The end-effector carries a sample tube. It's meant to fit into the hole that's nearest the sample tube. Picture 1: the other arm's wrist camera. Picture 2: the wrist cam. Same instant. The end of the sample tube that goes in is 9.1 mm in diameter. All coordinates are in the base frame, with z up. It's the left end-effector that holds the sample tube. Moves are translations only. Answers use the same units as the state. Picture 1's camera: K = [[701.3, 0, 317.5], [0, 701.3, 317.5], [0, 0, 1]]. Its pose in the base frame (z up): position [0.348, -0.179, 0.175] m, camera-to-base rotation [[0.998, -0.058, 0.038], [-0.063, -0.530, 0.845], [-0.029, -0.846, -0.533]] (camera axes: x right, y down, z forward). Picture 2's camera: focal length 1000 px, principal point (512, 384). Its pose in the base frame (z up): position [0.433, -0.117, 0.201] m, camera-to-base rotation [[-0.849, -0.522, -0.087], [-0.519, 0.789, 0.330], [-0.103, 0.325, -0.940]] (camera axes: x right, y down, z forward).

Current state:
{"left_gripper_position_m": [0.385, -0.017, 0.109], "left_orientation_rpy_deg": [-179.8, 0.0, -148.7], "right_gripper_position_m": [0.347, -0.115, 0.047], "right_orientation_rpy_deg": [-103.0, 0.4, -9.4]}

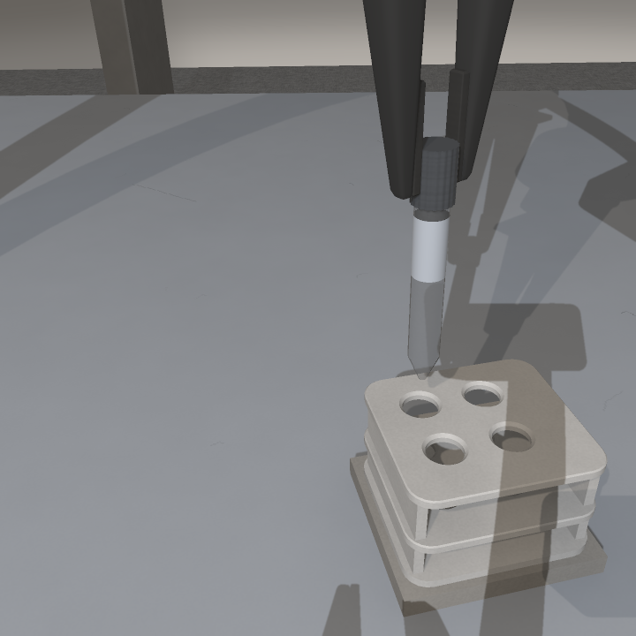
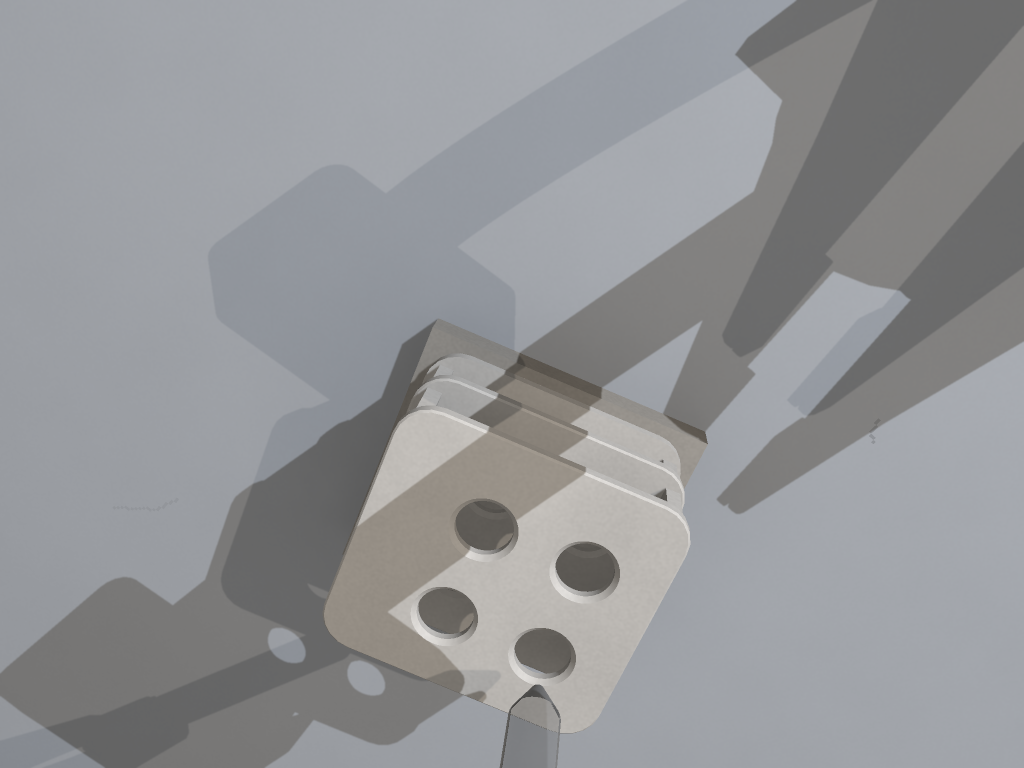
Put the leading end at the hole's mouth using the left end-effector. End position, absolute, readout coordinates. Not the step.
[0.385, -0.017, 0.099]

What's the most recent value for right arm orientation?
[-103.0, 0.4, -9.4]
